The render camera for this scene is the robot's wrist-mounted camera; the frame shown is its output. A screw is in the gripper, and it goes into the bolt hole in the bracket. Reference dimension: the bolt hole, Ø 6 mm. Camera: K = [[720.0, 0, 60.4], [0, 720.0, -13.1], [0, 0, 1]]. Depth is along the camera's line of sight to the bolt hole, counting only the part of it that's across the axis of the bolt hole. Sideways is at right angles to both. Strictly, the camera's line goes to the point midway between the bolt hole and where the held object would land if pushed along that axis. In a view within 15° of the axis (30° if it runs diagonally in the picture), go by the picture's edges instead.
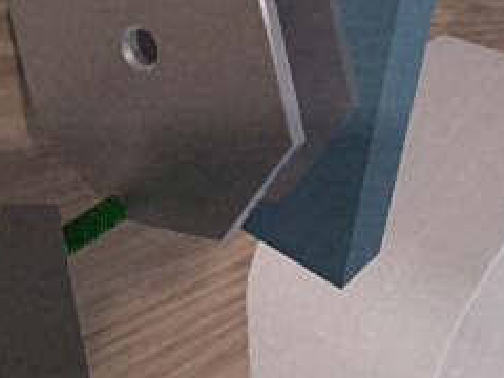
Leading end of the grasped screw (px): (119, 206)
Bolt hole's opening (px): (139, 49)
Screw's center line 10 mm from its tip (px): (75, 235)
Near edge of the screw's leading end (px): (125, 204)
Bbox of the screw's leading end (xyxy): [110, 194, 128, 219]
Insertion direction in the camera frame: [0.75, -0.23, 0.63]
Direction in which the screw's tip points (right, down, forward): [0.79, -0.33, 0.51]
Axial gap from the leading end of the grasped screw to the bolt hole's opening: 0.5 mm
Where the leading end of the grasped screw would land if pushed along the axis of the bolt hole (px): (121, 205)
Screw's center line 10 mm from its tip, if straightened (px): (78, 231)

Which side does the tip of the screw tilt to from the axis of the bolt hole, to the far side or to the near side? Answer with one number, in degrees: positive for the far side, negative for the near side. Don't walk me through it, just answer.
-9

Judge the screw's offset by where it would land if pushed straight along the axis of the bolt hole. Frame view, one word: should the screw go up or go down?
up

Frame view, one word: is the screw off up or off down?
down

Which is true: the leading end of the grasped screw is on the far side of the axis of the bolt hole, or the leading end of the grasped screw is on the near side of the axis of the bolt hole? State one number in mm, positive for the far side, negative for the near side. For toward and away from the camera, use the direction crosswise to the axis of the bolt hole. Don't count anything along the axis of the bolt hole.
23.0

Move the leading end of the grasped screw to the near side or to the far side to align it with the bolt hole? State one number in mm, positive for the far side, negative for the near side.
-23.0

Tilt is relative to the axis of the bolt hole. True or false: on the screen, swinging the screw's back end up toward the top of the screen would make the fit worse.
False

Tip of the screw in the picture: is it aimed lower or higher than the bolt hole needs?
higher
